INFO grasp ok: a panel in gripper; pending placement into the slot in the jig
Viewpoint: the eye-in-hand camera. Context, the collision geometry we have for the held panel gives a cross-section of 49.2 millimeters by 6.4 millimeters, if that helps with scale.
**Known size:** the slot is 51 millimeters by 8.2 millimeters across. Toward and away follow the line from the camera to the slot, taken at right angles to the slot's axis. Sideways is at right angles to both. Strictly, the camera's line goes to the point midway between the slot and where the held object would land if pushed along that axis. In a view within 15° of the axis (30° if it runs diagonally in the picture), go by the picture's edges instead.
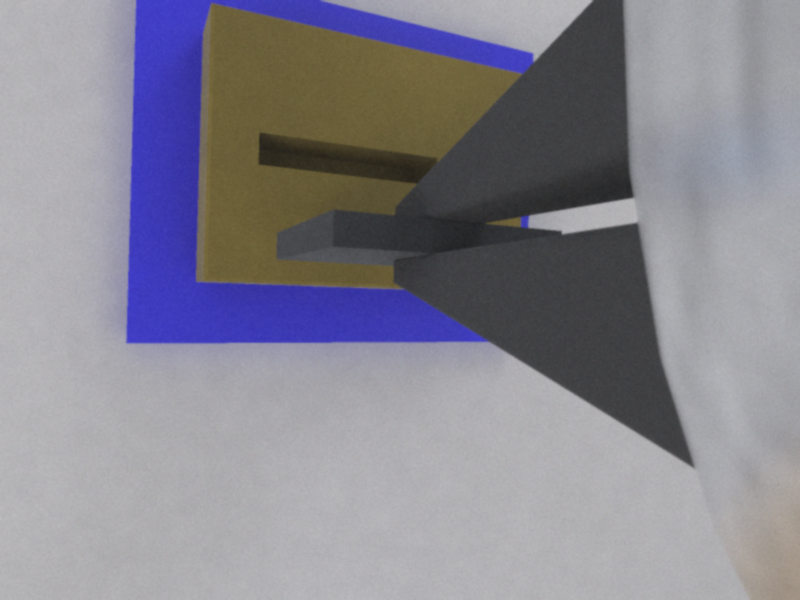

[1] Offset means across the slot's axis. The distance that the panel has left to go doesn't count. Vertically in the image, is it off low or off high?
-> Low

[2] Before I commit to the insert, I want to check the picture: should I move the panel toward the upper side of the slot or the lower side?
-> Move it toward the upper side in the picture.
